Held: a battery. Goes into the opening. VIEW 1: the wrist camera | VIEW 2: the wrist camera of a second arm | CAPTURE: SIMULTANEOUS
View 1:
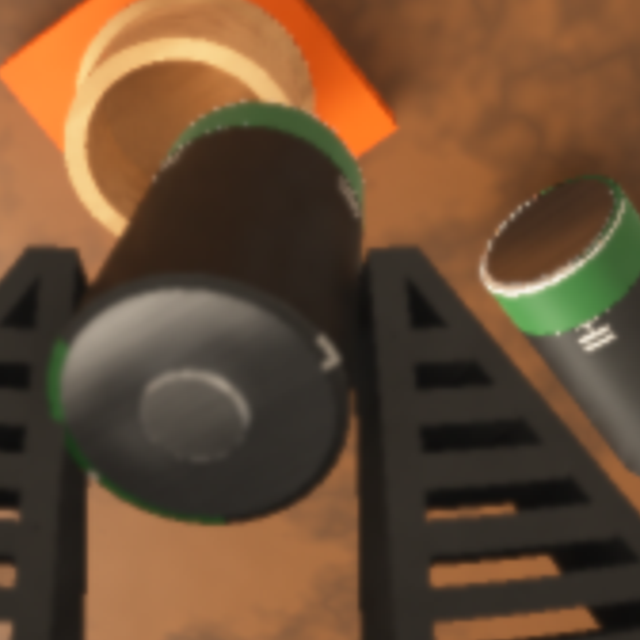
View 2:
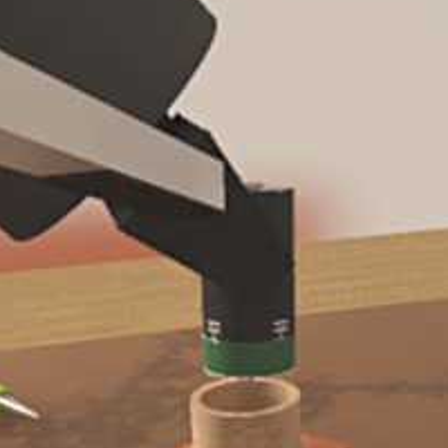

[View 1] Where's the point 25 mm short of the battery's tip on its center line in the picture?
[235, 283]
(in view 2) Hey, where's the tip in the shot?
[250, 368]
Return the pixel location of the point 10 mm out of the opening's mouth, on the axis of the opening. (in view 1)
[173, 181]
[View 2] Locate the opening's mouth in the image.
[244, 395]
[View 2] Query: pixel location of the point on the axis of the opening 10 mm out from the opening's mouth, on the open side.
[242, 364]
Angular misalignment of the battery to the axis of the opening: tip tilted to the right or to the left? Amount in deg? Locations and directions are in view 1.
5° right
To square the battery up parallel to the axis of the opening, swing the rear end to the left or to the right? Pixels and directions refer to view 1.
Right
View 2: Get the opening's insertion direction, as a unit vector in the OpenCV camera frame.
[0.06, 0.95, 0.32]
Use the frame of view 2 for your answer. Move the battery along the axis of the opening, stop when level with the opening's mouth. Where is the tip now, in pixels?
[252, 409]
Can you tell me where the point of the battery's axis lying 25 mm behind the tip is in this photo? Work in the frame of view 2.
[248, 280]
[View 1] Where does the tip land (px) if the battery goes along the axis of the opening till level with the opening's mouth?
[264, 158]
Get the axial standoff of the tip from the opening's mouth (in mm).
12.5
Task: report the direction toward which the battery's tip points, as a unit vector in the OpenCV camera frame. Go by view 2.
[0.02, 0.97, 0.23]
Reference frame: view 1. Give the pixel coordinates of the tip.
[261, 197]
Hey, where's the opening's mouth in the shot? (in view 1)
[181, 151]
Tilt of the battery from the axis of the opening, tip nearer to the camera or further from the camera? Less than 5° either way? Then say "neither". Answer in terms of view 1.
neither
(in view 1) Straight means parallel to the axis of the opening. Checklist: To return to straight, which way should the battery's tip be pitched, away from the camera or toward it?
The tip should be pitched 2° toward the camera.
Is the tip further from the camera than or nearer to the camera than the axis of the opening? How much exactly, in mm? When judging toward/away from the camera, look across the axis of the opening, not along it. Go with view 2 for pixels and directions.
11.3 mm nearer
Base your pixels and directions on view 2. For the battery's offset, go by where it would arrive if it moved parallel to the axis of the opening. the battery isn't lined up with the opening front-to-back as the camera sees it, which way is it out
forward, toward the camera
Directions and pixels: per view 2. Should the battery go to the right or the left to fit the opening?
It should go to the left.
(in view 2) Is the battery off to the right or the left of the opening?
It's off to the right.
